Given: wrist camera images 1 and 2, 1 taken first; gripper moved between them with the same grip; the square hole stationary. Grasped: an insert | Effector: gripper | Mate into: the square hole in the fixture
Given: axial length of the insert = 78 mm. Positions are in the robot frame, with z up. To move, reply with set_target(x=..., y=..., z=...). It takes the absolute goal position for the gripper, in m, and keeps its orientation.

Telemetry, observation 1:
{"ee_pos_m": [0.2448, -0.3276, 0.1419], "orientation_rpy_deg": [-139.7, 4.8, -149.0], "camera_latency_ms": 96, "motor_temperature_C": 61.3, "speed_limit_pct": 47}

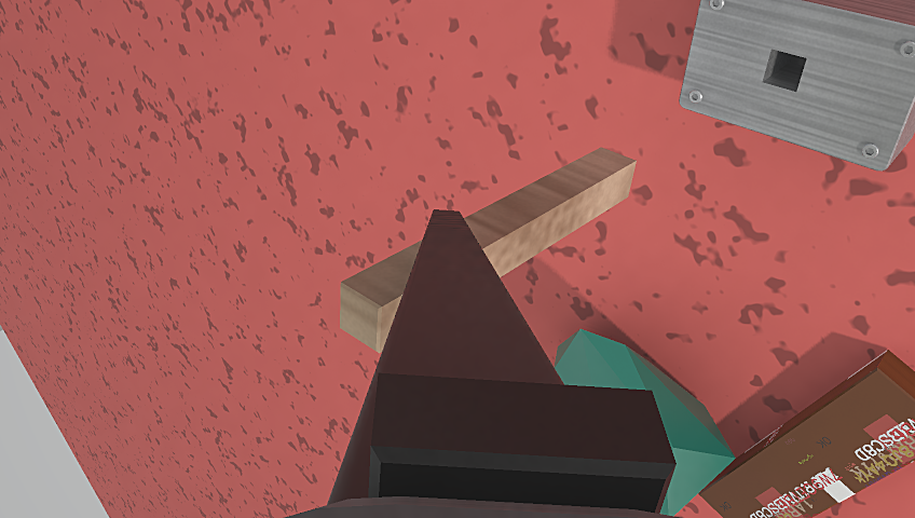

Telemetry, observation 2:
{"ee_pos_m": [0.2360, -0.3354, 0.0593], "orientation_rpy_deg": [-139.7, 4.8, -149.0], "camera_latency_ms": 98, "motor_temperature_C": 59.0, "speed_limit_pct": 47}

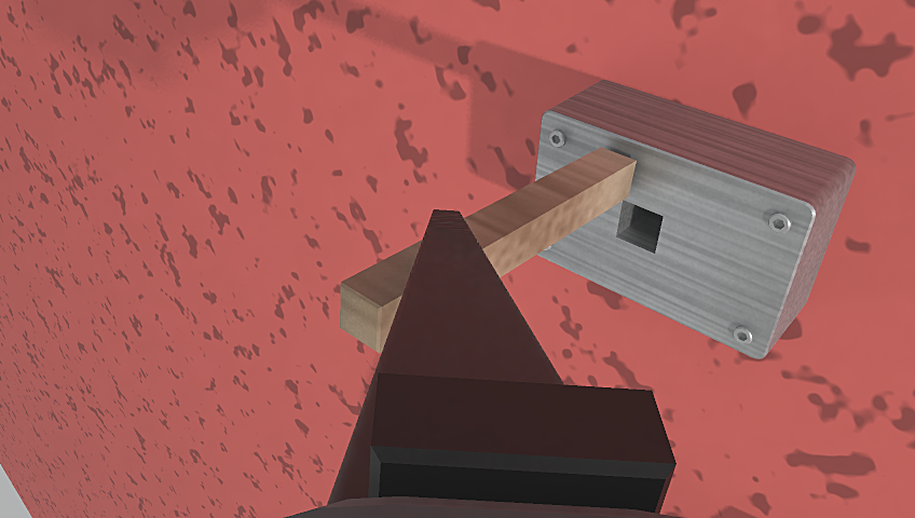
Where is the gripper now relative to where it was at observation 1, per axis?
[-0.0088, -0.0078, -0.0826]
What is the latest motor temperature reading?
59.0 C
